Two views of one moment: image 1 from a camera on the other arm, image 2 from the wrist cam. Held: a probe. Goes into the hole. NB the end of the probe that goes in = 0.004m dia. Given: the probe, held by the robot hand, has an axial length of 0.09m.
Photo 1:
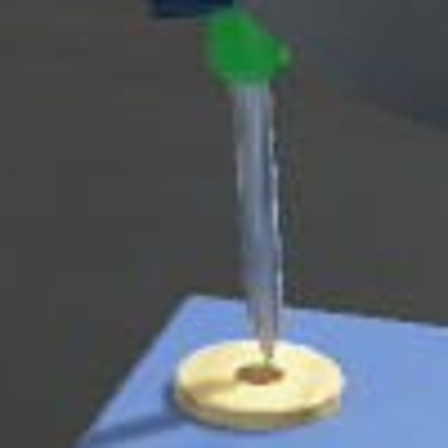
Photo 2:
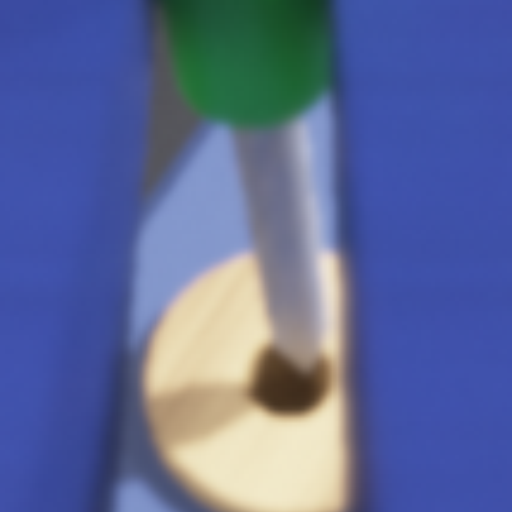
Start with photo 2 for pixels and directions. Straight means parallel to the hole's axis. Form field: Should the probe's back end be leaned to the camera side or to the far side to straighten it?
The back end should be leaned 2° to the camera side.

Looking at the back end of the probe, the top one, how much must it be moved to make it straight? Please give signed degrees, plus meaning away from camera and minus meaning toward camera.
-2°

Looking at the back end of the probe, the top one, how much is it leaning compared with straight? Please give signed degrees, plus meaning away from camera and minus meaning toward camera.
+2°

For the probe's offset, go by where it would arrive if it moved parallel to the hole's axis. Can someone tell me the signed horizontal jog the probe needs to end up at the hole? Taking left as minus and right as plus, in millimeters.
-1.1 mm

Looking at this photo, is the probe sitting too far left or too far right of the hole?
It's sitting too far right.

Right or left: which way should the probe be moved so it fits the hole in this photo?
left

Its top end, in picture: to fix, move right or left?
right

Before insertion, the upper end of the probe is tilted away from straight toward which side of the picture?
Left

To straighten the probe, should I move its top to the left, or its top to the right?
Top to the right
